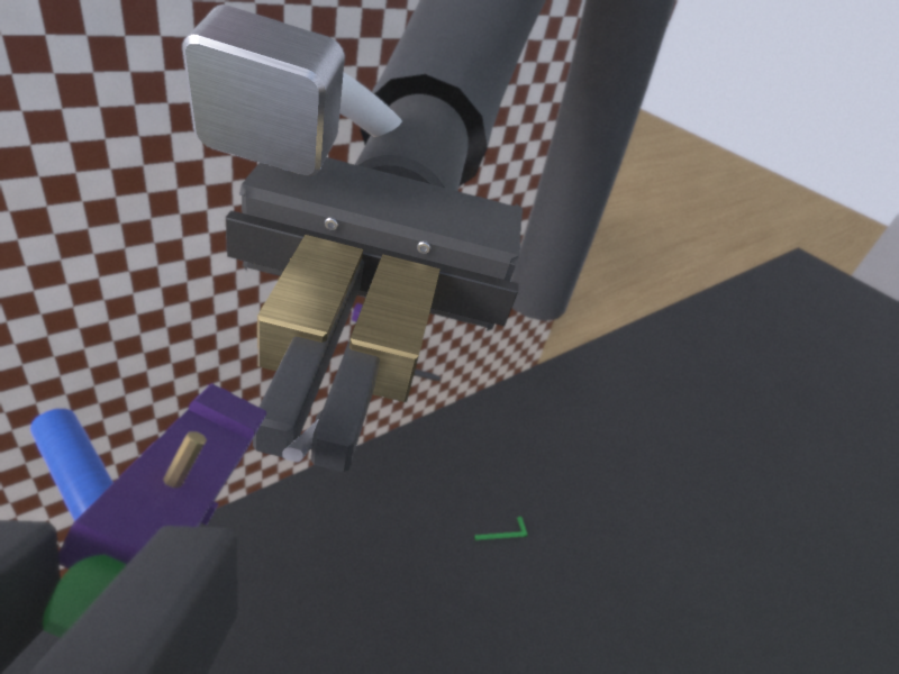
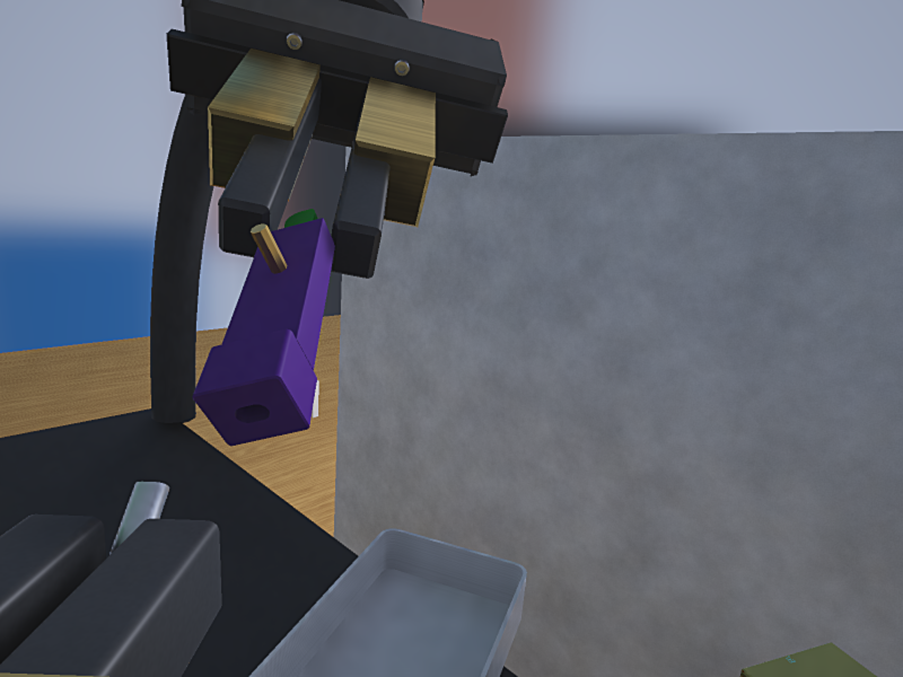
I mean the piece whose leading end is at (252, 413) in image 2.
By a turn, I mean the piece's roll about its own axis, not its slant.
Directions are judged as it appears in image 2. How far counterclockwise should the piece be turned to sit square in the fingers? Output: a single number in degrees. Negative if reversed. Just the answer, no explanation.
-28
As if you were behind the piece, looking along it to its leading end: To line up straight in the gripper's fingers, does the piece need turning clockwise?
No
